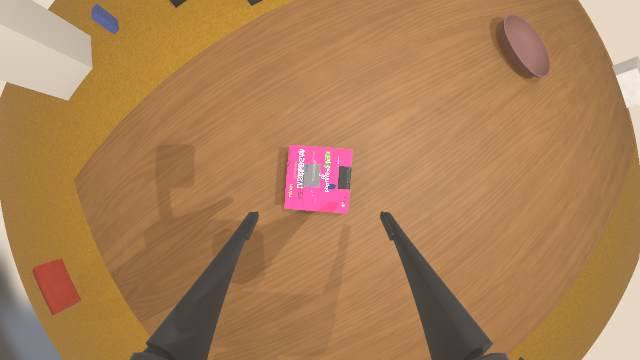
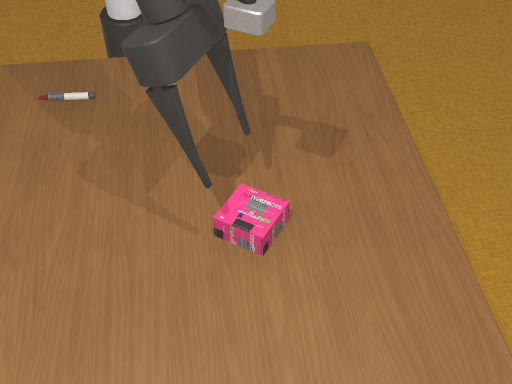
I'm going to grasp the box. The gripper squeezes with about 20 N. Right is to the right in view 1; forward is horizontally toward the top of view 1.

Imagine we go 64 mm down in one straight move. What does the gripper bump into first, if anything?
Nothing
